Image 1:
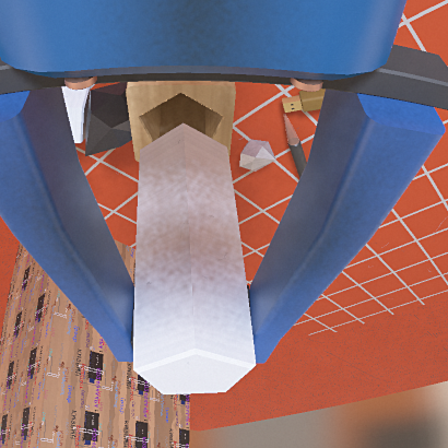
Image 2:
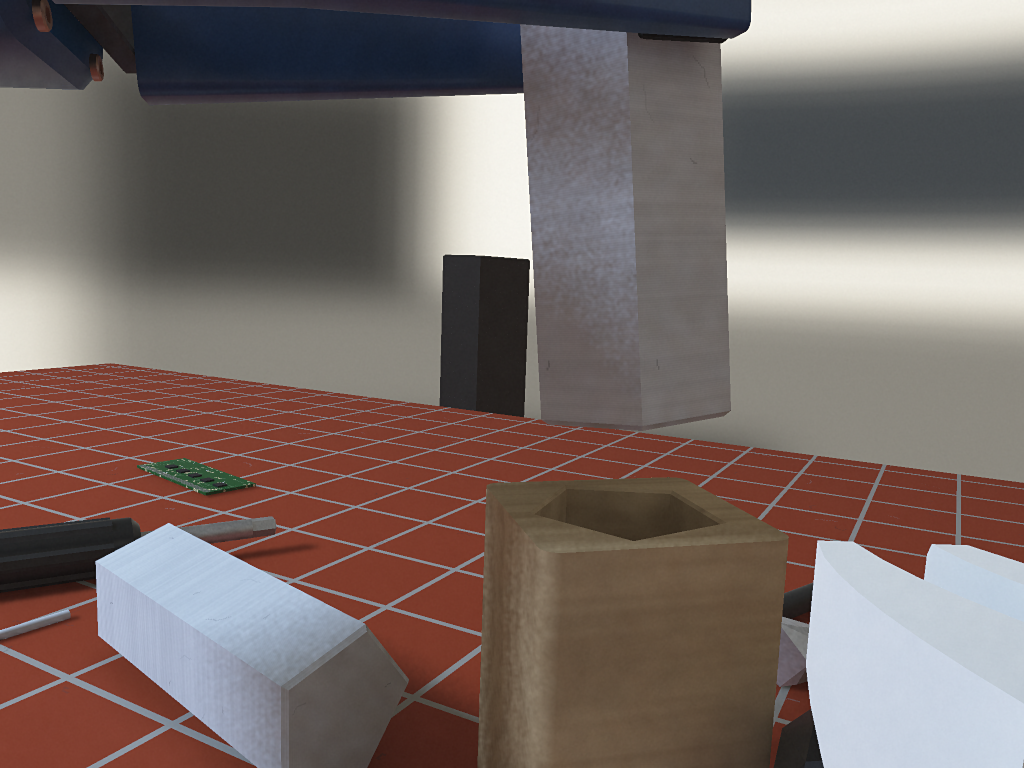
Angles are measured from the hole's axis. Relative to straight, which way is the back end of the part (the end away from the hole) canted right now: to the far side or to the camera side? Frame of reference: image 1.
Camera side
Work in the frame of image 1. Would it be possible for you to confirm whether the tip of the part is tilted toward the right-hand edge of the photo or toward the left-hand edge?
It is tilted toward the left-hand edge.
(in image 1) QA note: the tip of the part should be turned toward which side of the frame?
Right
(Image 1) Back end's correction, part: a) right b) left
b
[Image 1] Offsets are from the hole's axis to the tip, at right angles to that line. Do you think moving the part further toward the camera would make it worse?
No
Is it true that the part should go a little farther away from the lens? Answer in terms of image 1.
No
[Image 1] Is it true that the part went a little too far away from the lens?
Yes
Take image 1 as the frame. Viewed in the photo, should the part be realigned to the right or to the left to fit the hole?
Left
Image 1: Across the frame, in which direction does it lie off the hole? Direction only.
right
